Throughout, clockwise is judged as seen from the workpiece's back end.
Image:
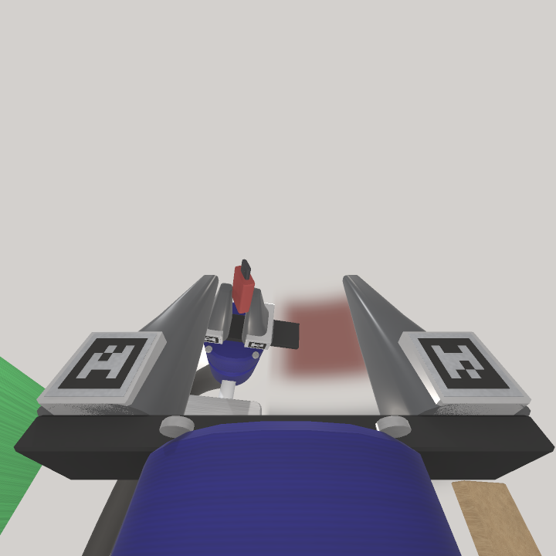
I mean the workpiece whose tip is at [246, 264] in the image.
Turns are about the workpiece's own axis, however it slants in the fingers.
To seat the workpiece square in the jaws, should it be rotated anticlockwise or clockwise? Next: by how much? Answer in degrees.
27 deg anticlockwise

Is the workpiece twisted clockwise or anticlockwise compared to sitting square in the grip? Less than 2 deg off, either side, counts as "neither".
Clockwise

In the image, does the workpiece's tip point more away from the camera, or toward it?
Toward
